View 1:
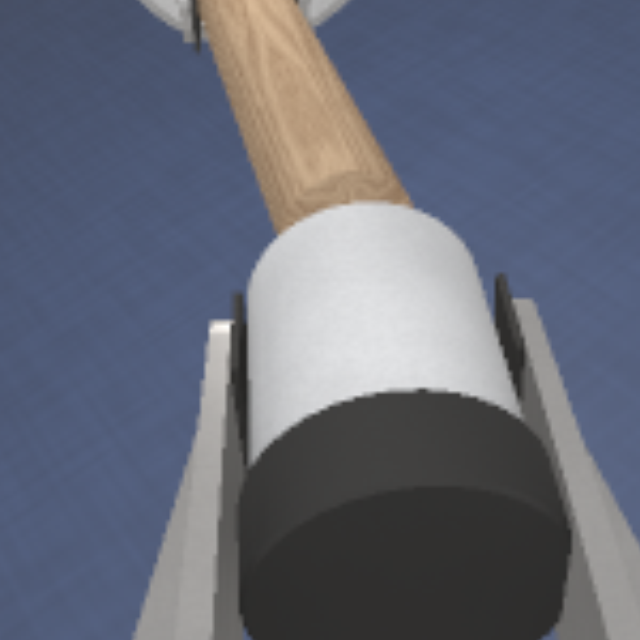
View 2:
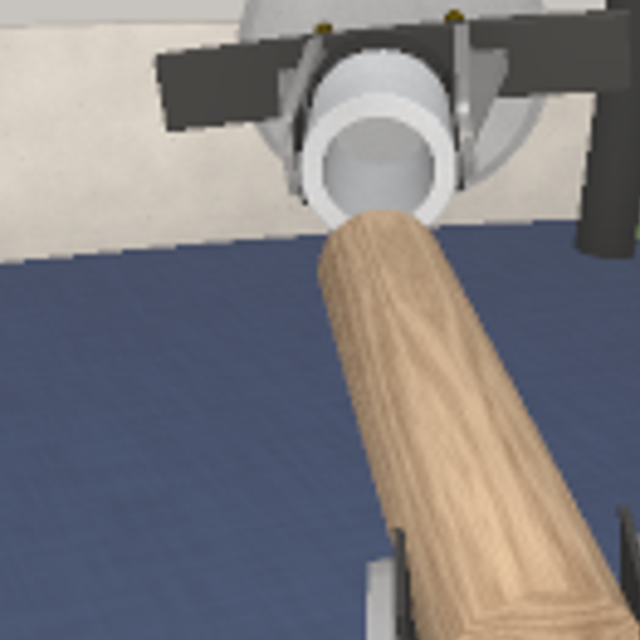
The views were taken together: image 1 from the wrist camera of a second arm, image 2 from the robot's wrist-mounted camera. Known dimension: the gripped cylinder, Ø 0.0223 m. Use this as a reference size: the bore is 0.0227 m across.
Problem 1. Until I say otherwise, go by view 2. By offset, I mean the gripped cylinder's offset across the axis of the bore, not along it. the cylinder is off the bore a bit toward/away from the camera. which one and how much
away, 7.9 mm
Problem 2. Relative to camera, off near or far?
Far
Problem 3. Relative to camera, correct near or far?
Near
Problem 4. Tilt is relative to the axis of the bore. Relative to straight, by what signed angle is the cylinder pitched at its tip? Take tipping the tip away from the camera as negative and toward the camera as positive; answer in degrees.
-2°
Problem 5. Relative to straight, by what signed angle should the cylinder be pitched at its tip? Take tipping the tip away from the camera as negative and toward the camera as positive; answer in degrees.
+2°
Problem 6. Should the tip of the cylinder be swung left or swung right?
It should be swung right.
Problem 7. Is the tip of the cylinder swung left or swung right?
It's swung left.
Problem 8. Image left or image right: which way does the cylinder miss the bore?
Image right
